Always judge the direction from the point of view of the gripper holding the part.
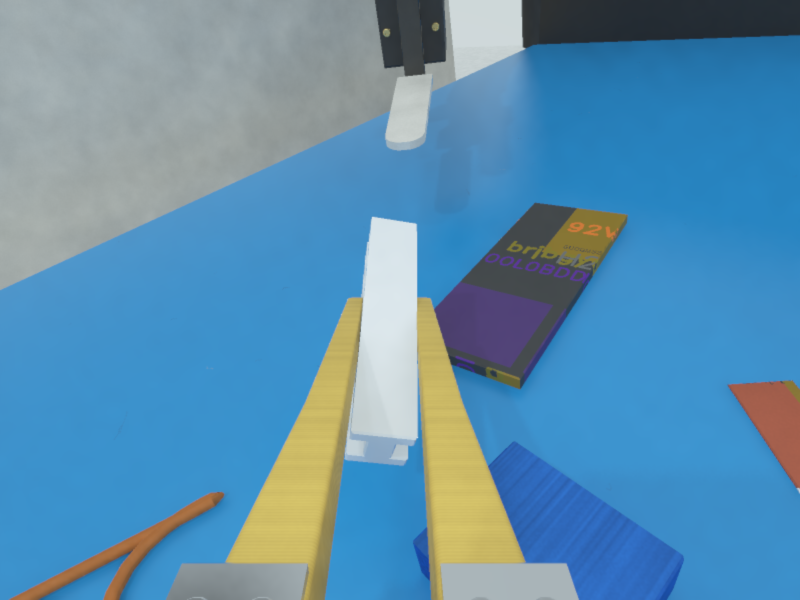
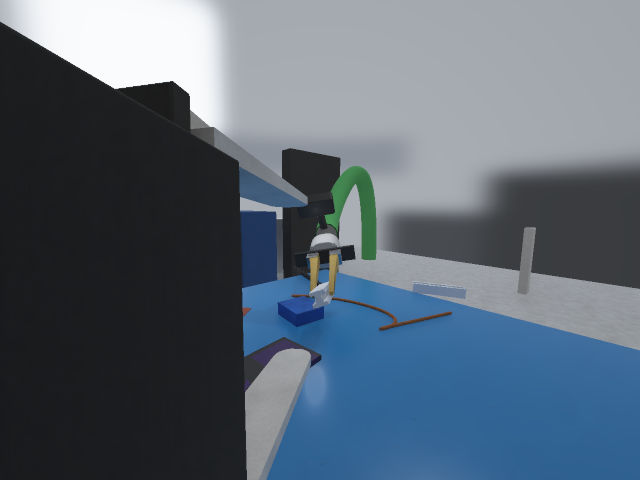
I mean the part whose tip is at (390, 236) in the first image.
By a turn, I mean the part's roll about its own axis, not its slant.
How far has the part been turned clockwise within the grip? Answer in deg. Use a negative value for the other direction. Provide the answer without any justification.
10
